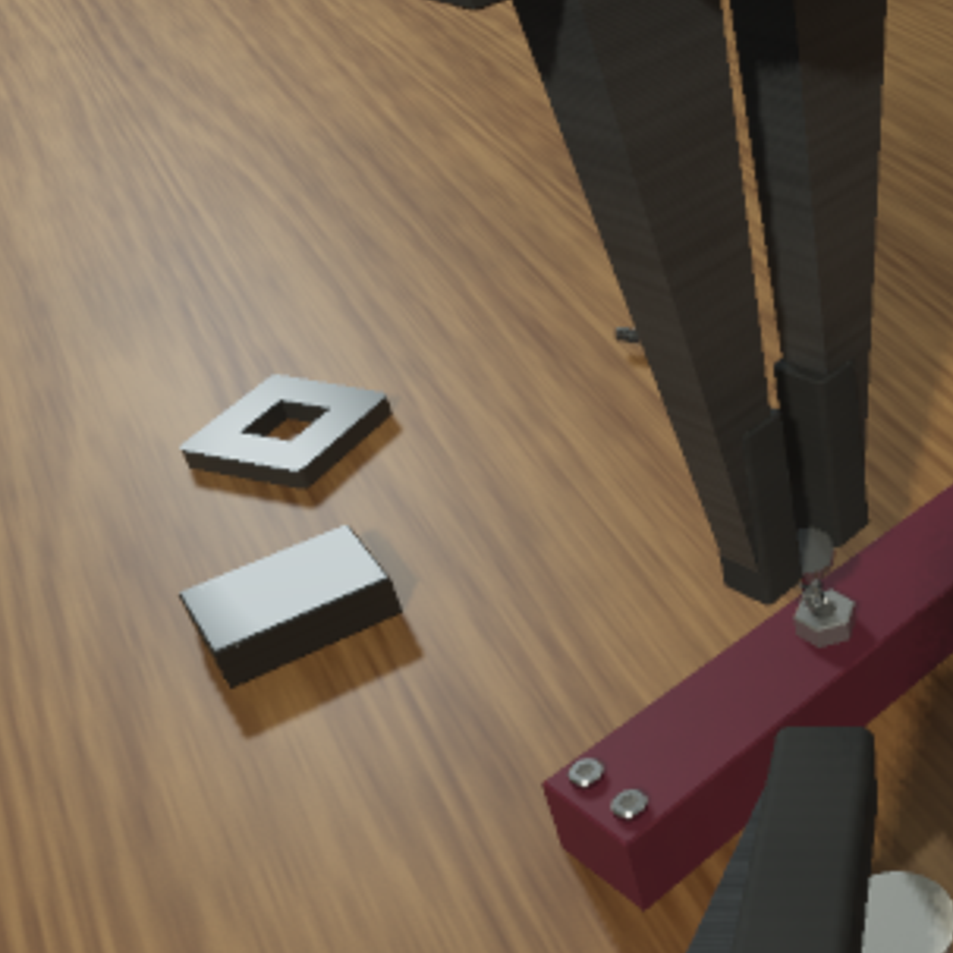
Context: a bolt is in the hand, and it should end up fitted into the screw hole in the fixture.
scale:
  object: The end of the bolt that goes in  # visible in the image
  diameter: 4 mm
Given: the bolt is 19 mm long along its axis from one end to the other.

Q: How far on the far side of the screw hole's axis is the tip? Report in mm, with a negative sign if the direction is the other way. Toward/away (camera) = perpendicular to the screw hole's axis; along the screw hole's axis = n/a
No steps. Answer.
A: 1.8

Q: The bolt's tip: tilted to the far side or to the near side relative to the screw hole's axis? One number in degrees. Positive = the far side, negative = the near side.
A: 21
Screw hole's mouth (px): (824,608)
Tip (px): (813,600)
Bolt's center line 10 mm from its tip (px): (810,574)
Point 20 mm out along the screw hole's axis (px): (813,524)
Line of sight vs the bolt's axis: 29°
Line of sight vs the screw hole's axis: 49°

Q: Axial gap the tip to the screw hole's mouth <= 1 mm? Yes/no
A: Yes
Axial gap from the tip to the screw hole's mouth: 0.8 mm
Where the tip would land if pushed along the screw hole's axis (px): (813,603)
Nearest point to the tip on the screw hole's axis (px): (823,605)
